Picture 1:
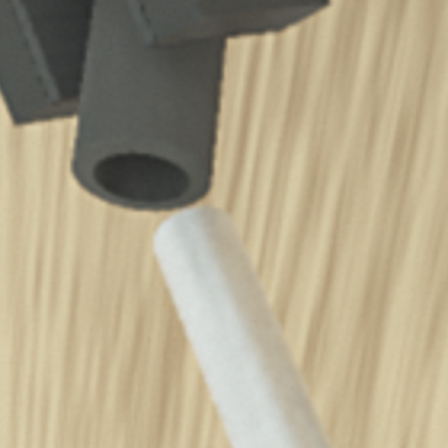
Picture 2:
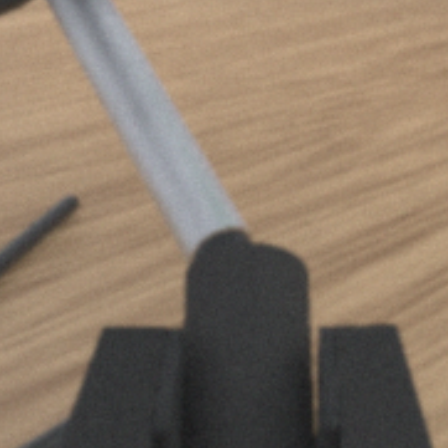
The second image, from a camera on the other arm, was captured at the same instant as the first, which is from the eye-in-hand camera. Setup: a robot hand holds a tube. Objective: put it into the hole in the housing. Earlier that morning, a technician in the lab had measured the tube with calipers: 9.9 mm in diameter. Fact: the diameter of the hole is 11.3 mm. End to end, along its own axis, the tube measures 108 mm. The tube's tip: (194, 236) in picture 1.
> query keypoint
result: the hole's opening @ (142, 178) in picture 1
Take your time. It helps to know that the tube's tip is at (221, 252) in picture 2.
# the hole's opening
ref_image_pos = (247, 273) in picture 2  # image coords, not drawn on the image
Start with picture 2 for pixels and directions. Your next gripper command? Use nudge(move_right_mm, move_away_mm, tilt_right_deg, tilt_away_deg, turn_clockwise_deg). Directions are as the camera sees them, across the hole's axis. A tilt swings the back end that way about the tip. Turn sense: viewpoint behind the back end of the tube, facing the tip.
nudge(3.5, -5.8, 24, -9, 0)
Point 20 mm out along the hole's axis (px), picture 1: (123, 327)
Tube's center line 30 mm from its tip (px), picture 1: (275, 429)
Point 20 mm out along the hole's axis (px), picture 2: (246, 151)
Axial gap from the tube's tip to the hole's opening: 0.0069 m
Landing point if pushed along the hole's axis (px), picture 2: (221, 296)
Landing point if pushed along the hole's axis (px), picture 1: (199, 187)

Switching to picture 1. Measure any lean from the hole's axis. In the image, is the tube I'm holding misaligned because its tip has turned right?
No
